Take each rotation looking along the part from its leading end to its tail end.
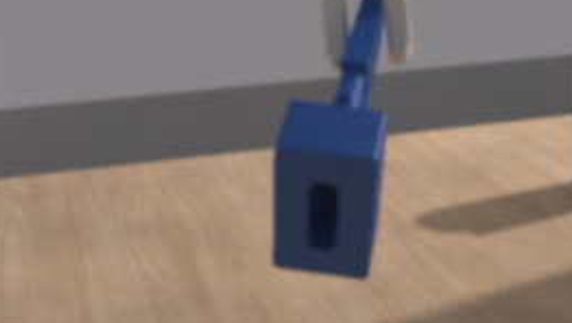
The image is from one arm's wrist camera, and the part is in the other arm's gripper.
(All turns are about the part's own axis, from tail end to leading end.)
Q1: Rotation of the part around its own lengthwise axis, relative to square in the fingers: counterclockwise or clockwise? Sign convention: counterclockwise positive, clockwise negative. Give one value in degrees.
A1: -9

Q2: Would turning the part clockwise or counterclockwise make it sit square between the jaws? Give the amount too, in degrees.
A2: 9° counterclockwise

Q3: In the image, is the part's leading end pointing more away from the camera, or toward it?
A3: Toward
